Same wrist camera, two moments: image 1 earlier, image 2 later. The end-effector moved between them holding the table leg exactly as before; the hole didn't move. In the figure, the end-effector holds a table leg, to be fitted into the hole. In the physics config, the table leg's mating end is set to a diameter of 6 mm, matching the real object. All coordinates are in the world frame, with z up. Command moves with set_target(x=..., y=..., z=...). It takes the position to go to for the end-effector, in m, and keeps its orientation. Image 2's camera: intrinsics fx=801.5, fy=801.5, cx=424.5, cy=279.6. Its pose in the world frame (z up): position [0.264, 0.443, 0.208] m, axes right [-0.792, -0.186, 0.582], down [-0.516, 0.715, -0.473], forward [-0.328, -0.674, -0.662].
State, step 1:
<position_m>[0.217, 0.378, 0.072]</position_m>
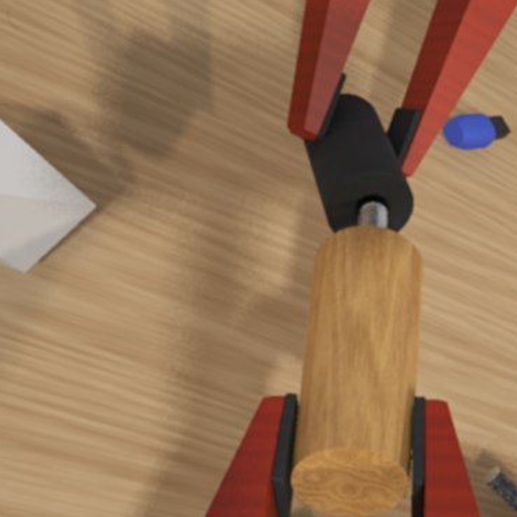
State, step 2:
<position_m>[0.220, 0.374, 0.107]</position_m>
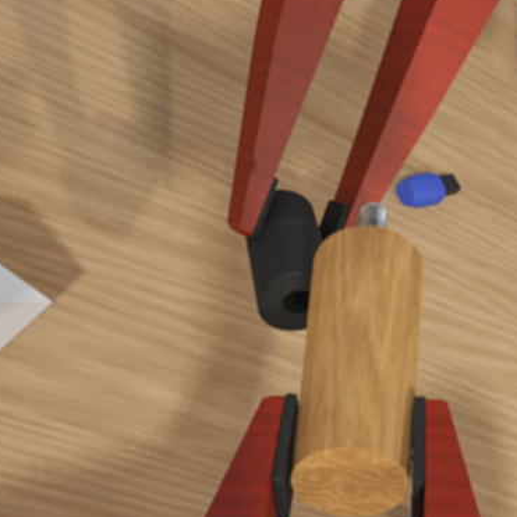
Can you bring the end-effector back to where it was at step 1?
set_target(x=0.217, y=0.378, z=0.072)
